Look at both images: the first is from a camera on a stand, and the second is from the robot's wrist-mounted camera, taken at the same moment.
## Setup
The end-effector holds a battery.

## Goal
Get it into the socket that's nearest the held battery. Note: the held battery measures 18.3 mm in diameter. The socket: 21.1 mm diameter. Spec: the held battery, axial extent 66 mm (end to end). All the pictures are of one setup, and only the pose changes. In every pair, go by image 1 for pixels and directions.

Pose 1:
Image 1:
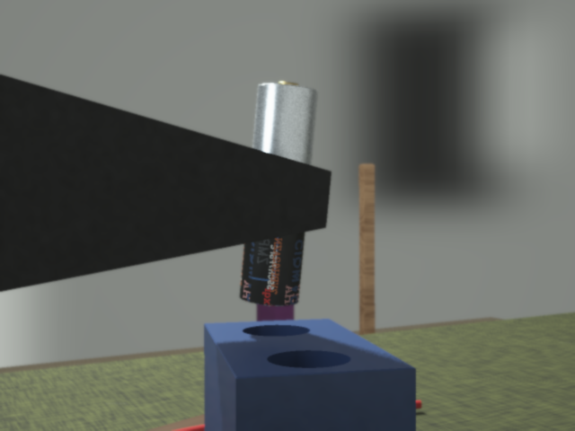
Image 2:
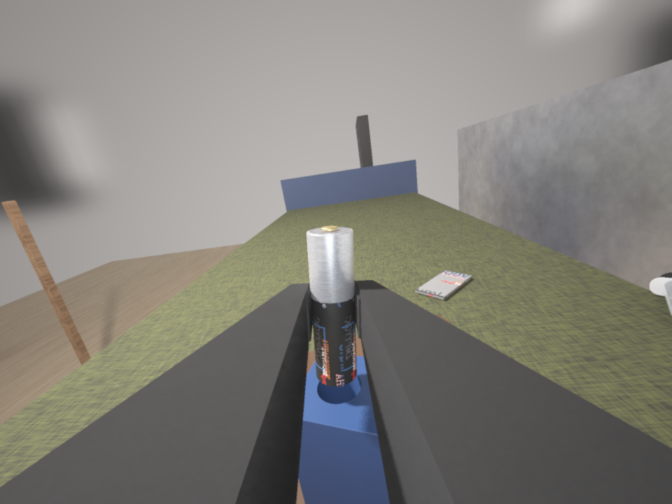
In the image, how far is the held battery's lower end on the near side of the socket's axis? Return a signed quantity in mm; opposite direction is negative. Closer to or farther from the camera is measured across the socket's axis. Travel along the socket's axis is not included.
+2

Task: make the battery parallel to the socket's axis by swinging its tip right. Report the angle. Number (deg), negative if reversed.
+5

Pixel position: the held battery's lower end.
[268, 300]

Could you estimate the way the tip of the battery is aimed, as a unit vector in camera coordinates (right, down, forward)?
[-0.09, 0.99, 0.08]

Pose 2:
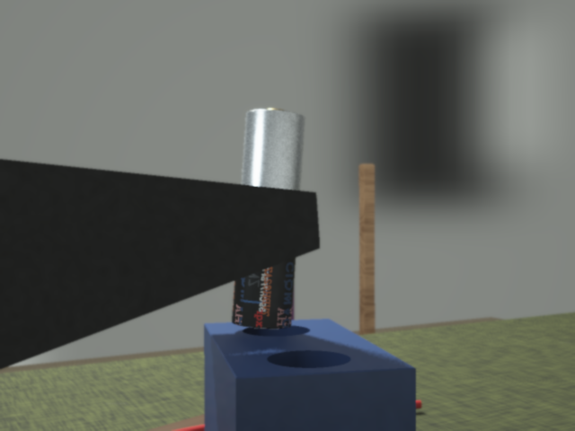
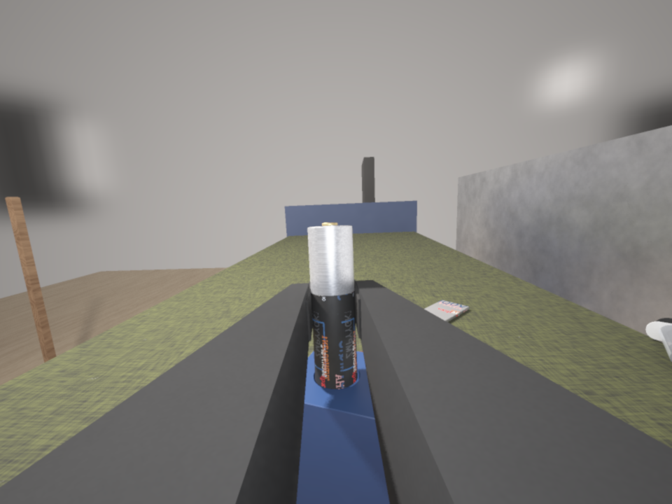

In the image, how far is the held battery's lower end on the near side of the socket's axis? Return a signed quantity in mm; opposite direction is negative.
+3

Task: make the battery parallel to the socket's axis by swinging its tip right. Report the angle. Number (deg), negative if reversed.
+4

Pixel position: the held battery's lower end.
[261, 325]

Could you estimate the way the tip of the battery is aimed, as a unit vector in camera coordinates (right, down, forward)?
[-0.07, 1.00, -0.03]

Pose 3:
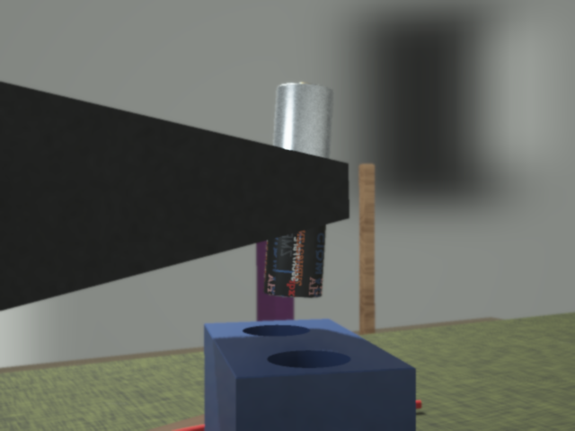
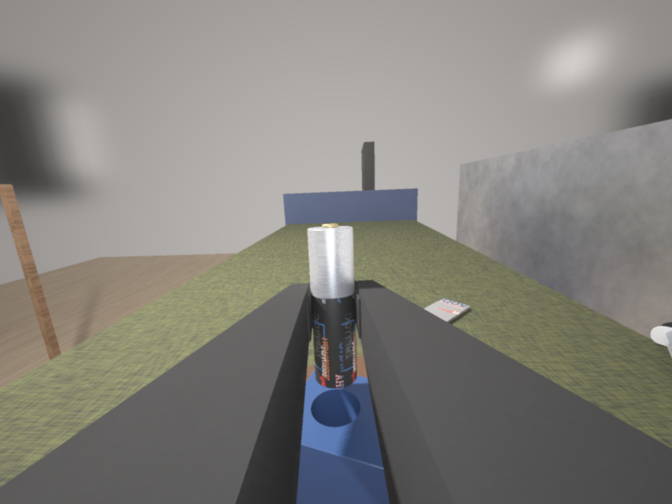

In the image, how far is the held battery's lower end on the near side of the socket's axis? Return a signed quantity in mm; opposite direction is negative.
-2

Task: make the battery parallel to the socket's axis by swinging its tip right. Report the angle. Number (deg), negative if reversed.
+4

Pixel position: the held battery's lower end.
[292, 295]

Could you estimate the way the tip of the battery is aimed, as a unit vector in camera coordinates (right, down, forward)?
[-0.06, 1.00, -0.03]
